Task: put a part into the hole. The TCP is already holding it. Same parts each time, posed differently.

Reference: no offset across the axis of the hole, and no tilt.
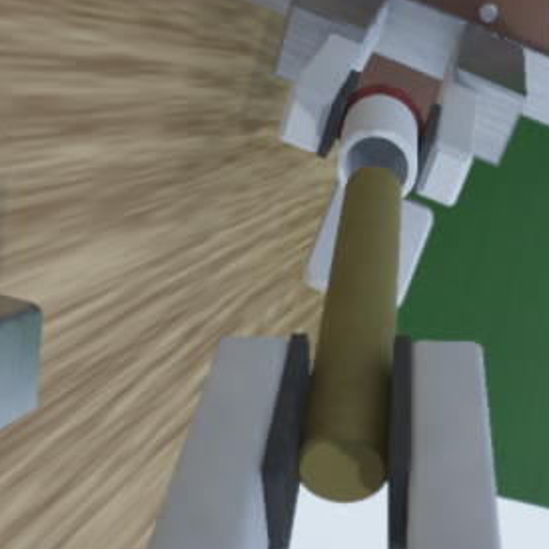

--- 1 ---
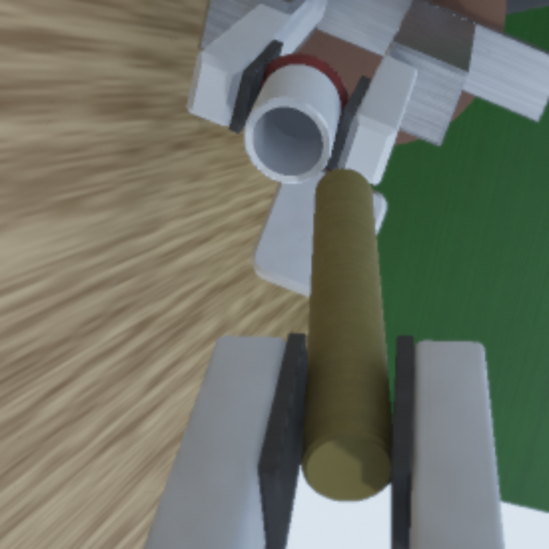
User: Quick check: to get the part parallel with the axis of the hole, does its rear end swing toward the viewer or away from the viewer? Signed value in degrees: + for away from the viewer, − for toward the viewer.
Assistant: 2

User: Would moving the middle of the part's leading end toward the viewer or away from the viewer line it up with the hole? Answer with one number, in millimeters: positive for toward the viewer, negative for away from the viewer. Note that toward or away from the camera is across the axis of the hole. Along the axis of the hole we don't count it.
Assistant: 5.6

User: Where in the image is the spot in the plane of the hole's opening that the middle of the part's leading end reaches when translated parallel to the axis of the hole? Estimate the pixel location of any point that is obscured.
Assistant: [344, 190]

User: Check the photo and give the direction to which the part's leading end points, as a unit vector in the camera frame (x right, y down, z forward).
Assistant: [-0.10, -0.58, 0.81]

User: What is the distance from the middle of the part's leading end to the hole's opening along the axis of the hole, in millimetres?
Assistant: 1.9

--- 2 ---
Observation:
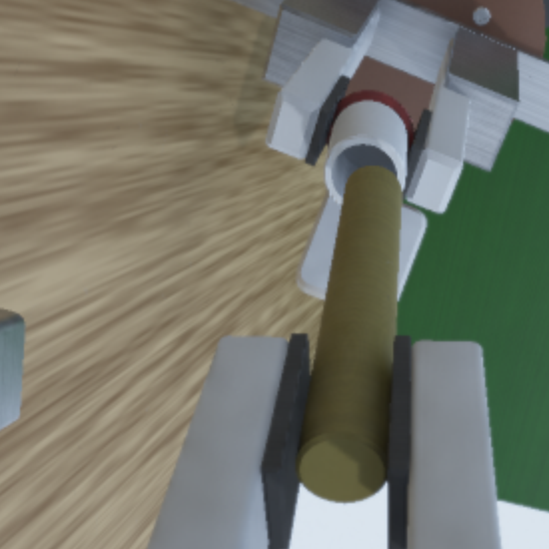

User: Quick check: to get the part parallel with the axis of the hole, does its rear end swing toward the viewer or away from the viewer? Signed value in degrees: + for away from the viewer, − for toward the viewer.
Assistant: 0

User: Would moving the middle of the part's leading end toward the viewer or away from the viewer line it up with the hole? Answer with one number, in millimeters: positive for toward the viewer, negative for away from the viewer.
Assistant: -0.5

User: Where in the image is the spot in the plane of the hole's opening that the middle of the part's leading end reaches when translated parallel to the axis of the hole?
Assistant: [375, 175]

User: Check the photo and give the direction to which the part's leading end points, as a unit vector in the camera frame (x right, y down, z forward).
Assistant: [-0.02, -0.59, 0.81]

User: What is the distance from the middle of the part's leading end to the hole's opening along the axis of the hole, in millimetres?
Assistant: 7.9

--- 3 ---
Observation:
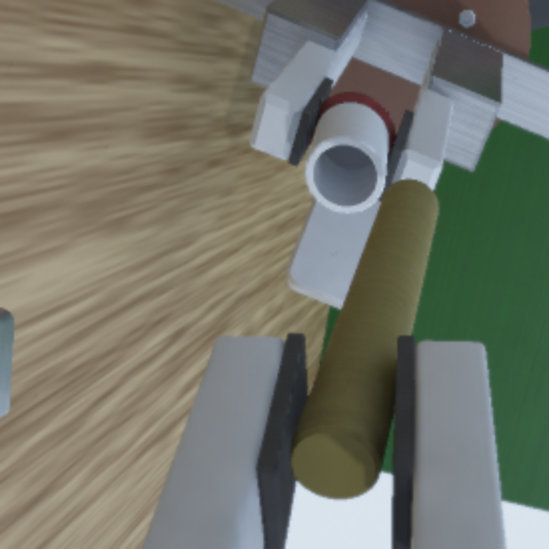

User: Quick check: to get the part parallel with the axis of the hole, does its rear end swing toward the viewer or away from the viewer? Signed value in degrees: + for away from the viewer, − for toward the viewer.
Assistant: 2

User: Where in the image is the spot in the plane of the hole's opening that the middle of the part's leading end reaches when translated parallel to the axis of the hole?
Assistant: [411, 179]

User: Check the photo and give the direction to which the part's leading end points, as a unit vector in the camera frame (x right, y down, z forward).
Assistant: [0.08, -0.56, 0.83]

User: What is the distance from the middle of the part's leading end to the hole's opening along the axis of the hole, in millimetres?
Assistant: 12.4

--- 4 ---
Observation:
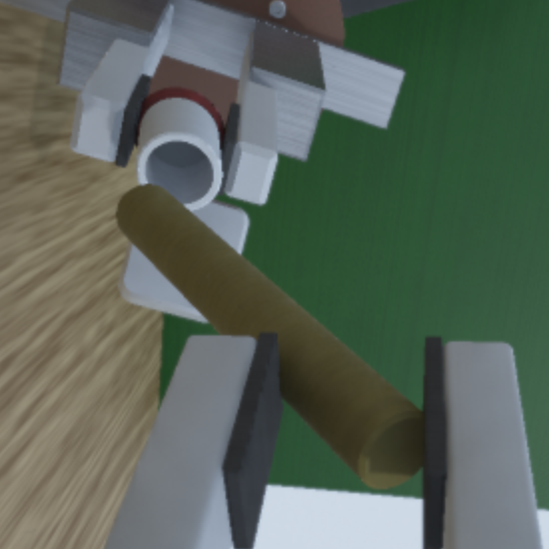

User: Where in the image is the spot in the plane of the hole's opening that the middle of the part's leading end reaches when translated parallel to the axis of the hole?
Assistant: [148, 172]

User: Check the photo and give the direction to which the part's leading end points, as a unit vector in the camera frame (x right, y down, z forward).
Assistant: [-0.59, -0.49, 0.64]

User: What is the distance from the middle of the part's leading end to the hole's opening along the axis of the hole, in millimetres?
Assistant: 18.3

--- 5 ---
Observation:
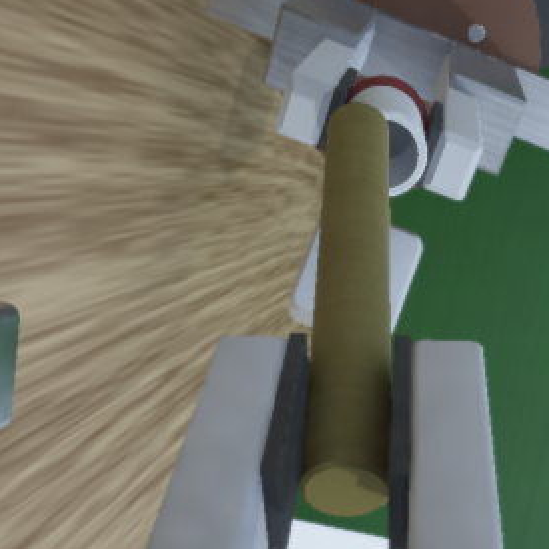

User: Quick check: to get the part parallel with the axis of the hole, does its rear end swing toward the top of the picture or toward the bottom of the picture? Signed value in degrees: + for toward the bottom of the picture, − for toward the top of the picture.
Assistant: -16

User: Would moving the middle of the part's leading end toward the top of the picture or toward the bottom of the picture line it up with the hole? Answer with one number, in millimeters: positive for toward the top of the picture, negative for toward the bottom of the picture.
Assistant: -5.6

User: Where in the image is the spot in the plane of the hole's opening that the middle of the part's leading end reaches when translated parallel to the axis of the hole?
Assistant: [358, 123]

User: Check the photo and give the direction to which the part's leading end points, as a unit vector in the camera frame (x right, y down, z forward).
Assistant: [-0.05, -0.74, 0.67]

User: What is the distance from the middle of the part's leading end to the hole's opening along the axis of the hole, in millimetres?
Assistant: 3.5

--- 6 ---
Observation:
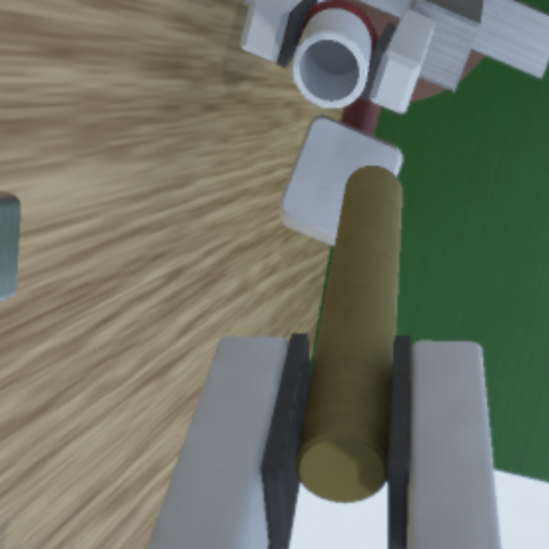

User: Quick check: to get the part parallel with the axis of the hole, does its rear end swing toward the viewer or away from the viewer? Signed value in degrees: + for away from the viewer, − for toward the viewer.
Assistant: 0

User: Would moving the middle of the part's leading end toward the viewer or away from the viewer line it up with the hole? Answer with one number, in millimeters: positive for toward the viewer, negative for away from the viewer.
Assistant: 8.2

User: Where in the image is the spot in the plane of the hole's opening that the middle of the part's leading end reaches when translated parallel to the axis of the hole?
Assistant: [381, 123]

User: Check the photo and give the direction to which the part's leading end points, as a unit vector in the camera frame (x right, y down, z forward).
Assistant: [-0.02, -0.59, 0.81]

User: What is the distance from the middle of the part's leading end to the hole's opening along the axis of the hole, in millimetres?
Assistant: 37.1

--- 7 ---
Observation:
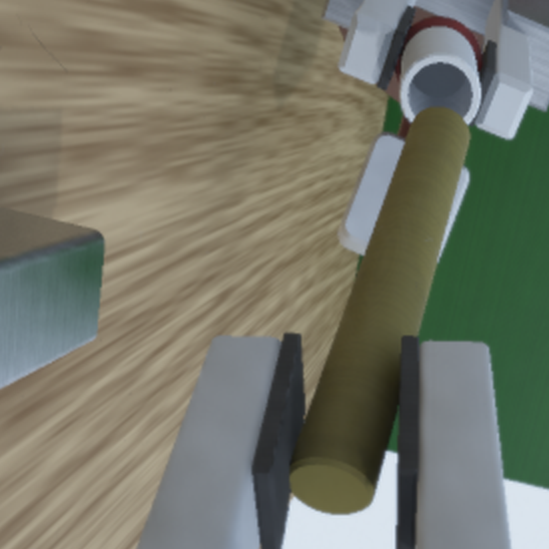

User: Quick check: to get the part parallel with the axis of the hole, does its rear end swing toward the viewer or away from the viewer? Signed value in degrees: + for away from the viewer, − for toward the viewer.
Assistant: -11

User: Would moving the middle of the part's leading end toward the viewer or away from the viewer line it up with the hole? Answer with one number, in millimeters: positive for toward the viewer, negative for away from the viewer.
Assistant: 0.1

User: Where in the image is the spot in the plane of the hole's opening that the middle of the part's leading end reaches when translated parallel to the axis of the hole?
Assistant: [438, 96]

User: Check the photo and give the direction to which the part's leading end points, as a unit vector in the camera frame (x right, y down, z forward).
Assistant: [0.16, -0.73, 0.67]

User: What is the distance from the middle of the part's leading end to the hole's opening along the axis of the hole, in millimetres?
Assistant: 20.4
